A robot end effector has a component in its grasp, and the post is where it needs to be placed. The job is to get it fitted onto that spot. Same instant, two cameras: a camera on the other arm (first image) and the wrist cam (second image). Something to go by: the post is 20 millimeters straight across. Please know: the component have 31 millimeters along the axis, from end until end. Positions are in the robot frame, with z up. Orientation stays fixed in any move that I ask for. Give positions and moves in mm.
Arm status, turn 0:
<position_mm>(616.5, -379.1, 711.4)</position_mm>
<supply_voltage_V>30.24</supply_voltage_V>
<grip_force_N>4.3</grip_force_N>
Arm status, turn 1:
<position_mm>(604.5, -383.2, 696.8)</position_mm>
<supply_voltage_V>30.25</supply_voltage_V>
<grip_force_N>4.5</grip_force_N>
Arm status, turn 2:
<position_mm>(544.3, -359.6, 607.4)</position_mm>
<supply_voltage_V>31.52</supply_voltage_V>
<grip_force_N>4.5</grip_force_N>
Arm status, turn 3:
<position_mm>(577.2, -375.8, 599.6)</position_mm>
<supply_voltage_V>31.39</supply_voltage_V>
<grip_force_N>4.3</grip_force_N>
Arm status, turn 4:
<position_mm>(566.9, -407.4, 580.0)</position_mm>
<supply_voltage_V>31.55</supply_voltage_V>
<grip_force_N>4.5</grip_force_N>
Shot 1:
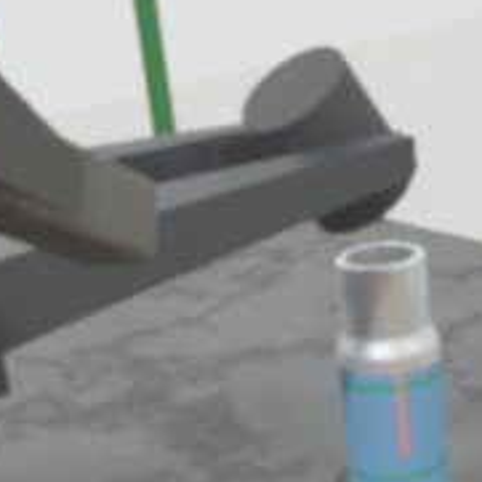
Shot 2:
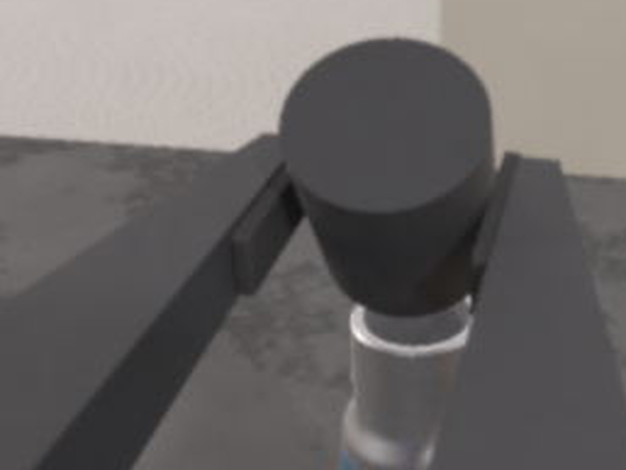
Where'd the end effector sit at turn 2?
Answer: (544.3, -359.6, 607.4)
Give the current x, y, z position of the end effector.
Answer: (566.9, -407.4, 580.0)
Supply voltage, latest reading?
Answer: 31.55 V
